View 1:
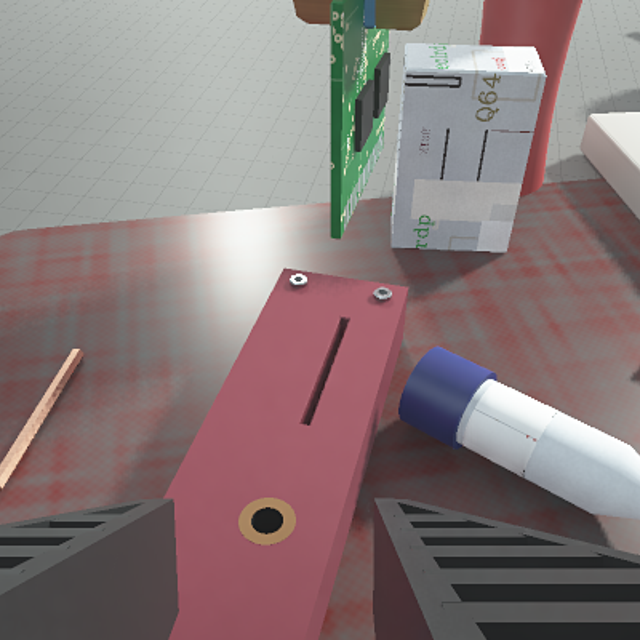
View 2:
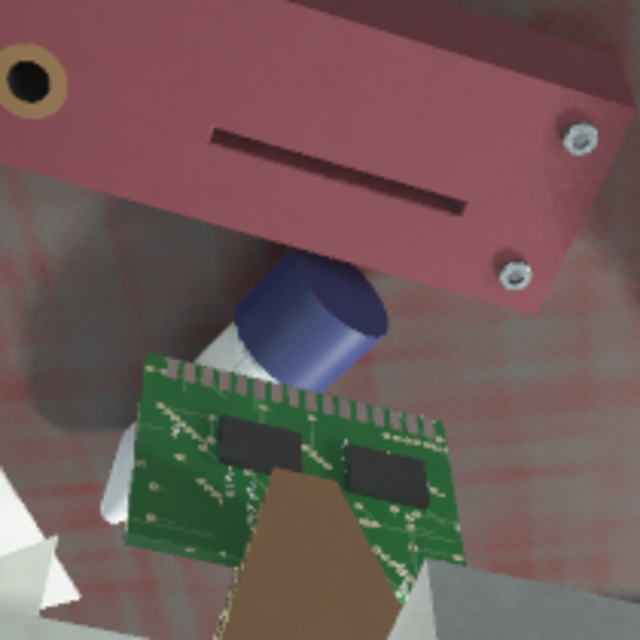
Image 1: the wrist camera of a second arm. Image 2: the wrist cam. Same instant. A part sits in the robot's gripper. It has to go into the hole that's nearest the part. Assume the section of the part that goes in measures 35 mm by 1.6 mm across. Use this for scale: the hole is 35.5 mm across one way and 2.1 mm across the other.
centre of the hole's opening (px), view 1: [326, 366]
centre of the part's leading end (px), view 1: [359, 189]
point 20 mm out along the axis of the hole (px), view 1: [326, 290]
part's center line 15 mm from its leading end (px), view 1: [362, 95]
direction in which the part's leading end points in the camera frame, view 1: [-0.01, 0.72, 0.70]
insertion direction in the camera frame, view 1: [-0.02, 0.68, 0.73]
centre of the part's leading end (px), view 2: [295, 392]
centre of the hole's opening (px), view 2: [338, 172]
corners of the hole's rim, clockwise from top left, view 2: [213, 128], [466, 202], [460, 216], [208, 142]
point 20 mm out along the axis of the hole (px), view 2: [336, 248]
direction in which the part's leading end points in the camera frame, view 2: [0.01, -0.66, 0.75]
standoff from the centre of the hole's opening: 43.4 mm
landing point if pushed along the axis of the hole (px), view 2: [307, 207]
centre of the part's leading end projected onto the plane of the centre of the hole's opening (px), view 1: [351, 378]

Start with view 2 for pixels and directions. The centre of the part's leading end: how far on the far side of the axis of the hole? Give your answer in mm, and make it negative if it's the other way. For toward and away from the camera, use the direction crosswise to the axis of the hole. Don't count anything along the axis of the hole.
5.3

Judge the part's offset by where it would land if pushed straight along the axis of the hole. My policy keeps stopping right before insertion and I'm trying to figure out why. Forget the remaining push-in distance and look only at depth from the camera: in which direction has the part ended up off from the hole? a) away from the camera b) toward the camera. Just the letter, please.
a

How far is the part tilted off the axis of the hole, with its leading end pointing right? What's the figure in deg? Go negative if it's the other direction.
-3

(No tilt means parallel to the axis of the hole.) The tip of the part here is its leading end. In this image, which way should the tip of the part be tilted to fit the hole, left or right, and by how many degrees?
Right, 3 degrees

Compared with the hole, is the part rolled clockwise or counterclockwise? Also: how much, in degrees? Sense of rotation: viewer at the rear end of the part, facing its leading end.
1 degree counterclockwise

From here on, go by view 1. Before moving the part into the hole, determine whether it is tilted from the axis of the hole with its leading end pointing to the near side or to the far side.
near side

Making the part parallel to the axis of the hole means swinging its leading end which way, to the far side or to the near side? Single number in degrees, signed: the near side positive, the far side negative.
-3
